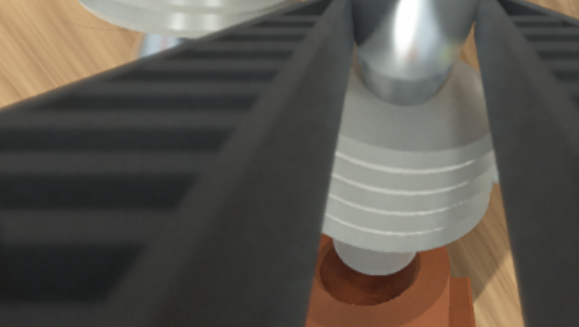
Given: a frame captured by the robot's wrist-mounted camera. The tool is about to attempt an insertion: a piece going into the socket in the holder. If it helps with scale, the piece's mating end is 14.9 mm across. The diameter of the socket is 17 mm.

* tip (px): (375, 242)
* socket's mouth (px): (367, 262)
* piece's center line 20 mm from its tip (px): (390, 149)
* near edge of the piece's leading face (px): (375, 275)
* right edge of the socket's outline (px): (415, 259)
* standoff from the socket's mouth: 3.8 mm
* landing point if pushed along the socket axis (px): (375, 259)
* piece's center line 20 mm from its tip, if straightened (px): (372, 144)
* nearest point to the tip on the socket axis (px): (367, 245)
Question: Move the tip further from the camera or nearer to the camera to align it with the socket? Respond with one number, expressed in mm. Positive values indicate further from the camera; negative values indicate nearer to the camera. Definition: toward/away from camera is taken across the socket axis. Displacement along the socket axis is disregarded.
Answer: -0.6
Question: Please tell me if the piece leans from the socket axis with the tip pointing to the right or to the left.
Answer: left
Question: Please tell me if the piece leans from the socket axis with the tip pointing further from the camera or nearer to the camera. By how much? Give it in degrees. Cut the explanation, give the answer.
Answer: 3.9° further
